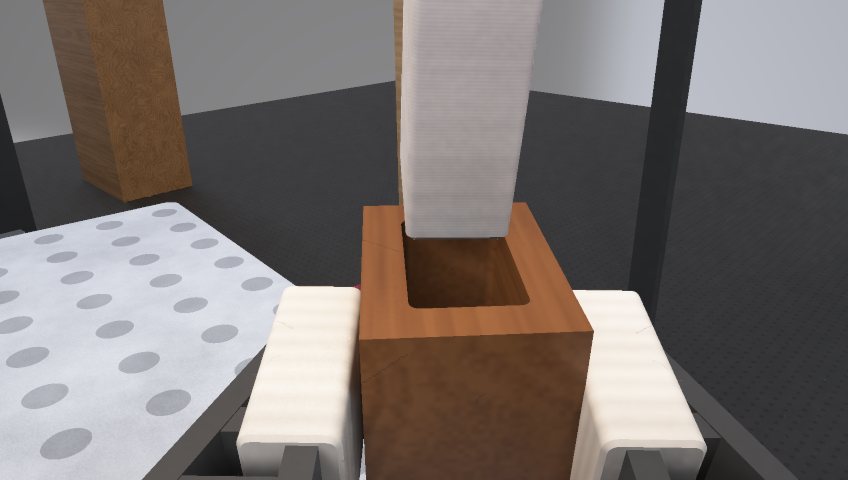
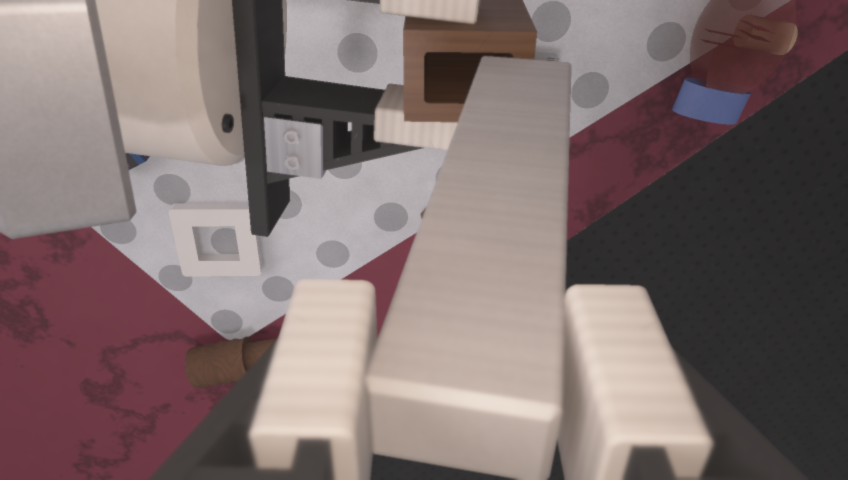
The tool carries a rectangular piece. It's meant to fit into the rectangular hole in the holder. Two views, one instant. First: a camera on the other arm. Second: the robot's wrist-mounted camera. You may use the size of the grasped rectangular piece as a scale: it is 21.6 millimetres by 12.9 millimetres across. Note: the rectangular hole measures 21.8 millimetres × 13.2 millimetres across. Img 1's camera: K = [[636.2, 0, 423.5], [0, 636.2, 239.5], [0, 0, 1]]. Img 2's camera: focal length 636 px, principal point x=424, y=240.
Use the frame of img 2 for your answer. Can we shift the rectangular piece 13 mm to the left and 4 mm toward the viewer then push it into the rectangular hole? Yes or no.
No. Swing the rectangular piece's rear end 10 deg to the right, pivoting on its leading end. Then make that move, and slide it straight in.
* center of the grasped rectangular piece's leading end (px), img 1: x=448, y=197
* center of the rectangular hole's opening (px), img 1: x=458, y=257
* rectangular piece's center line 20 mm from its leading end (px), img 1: x=459, y=58
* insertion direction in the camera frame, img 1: [-0.01, 0.89, 0.45]
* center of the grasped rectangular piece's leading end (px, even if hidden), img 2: x=523, y=83
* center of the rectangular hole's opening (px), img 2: x=467, y=78
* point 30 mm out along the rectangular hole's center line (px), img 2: x=473, y=127
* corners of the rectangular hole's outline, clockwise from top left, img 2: x=424, y=51, x=514, y=53, x=509, y=104, x=423, y=103
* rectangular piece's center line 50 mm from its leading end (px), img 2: x=504, y=182
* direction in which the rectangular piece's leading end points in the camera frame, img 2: [0.20, -0.56, 0.80]
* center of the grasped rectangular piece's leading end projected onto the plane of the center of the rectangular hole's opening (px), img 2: x=523, y=80
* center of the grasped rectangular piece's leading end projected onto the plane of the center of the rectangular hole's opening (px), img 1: x=448, y=210
